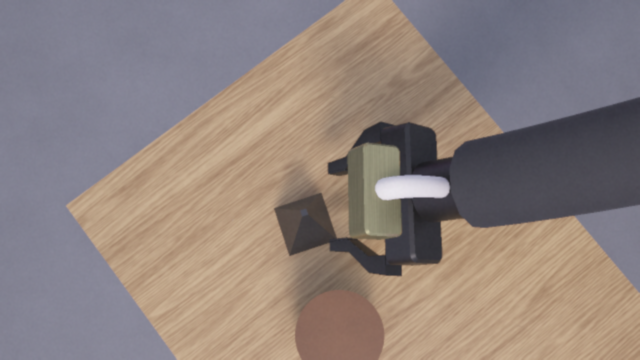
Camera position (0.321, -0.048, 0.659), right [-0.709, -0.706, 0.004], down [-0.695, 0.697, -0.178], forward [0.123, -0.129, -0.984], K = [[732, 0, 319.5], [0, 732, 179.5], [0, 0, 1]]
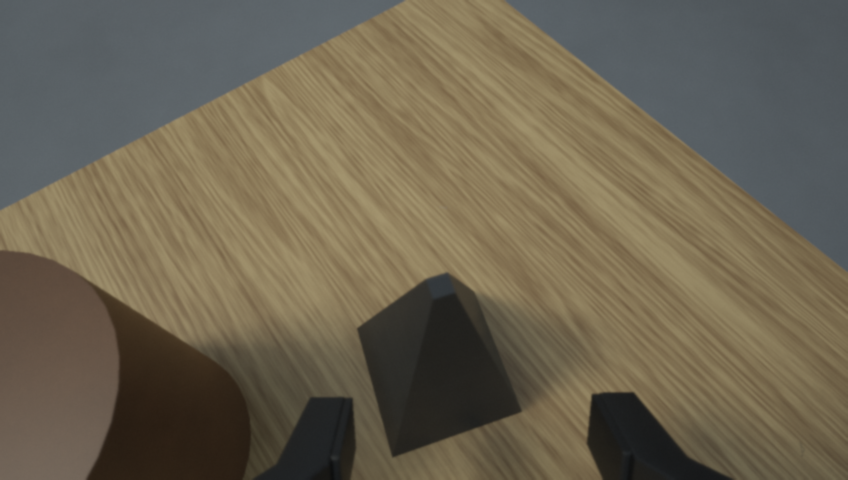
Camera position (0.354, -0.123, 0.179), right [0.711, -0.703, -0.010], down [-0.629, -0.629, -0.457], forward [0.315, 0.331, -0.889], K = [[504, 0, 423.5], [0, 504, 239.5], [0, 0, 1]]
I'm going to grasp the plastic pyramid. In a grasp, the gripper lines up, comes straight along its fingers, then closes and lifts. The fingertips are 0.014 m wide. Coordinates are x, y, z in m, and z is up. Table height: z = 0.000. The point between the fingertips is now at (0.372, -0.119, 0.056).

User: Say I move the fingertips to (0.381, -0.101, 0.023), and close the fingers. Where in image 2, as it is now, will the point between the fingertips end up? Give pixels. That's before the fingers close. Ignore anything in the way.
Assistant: (442, 370)

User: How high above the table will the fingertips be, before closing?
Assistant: 0.023 m

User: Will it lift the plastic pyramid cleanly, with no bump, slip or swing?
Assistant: Yes.
